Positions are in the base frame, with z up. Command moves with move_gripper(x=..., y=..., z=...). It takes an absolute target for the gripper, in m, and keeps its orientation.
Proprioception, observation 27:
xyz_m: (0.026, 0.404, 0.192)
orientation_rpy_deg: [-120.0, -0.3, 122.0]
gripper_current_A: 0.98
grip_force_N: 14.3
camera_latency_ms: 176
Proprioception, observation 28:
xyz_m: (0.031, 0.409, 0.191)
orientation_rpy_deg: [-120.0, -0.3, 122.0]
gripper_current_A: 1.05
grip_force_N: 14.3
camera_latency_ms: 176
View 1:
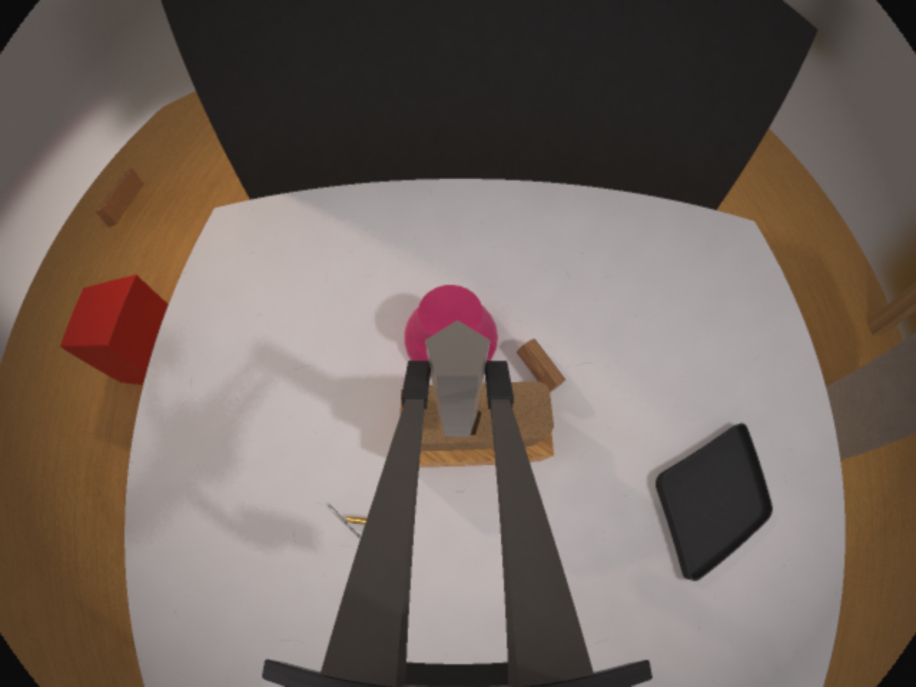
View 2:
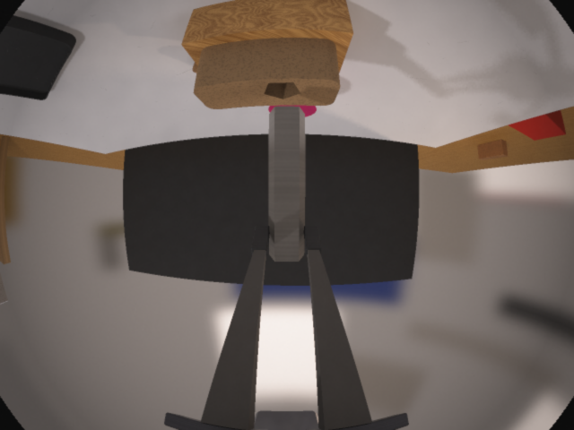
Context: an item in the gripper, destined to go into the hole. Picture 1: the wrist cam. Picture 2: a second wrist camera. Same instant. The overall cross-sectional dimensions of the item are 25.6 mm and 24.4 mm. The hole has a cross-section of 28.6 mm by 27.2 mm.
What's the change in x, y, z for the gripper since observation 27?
(0.005, 0.005, -0.001)
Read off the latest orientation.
[-120.0, -0.3, 122.0]
